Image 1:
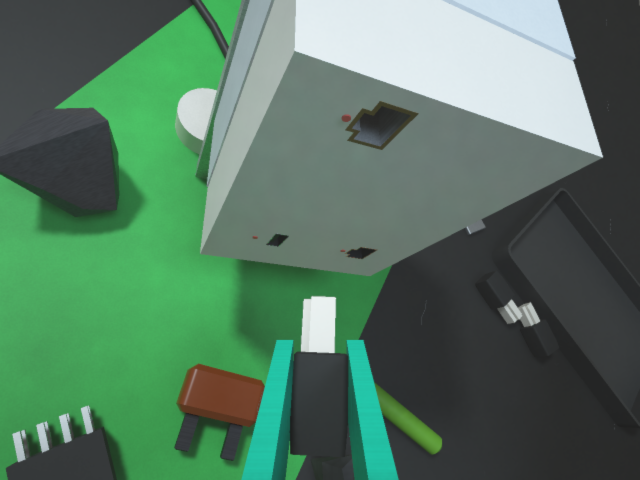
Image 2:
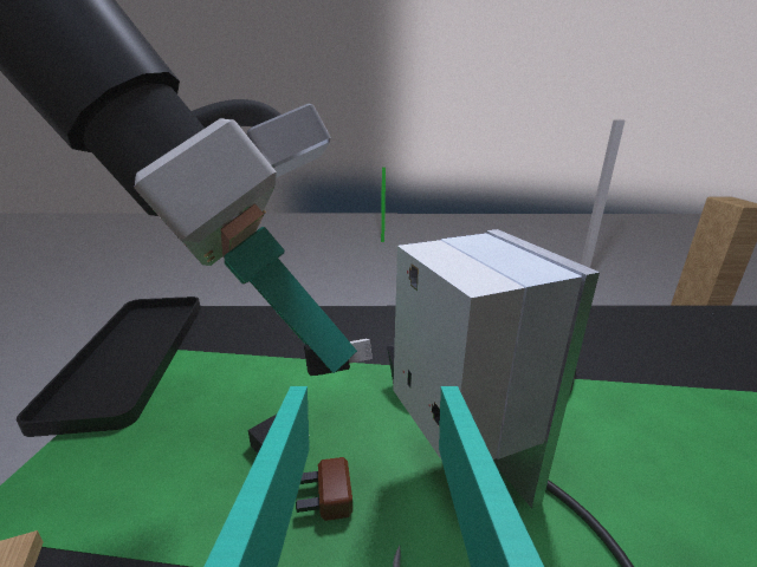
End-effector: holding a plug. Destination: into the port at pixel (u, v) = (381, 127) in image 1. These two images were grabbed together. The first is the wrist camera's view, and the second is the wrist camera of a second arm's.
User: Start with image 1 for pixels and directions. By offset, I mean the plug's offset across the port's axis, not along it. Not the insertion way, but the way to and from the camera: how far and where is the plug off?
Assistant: 37.8 mm too far from the camera

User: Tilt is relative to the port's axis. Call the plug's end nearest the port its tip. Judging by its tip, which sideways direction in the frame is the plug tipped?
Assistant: Right

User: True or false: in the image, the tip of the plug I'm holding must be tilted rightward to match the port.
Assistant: False

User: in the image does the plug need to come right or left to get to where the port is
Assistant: right

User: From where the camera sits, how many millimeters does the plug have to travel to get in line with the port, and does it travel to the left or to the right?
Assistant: 15.6 mm, to the right
